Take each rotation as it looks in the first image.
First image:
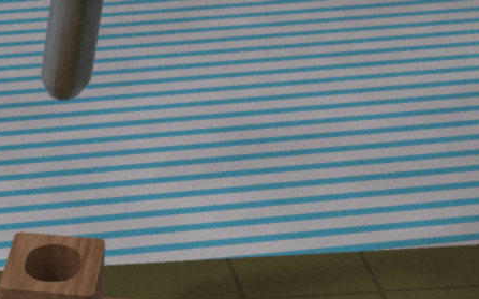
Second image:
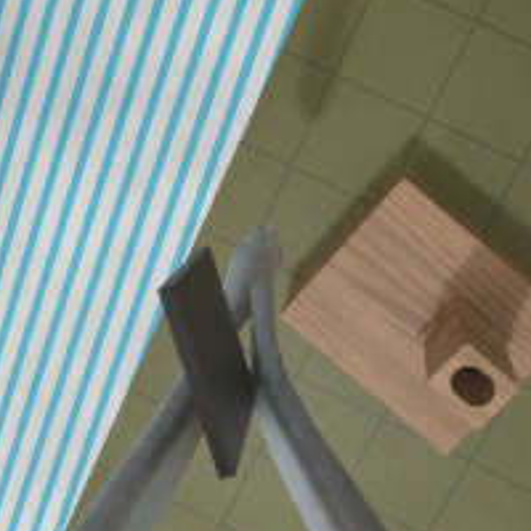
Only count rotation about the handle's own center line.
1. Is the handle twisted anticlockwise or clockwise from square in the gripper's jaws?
anticlockwise
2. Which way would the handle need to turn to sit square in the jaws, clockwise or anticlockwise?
clockwise
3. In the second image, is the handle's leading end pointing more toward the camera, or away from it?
away
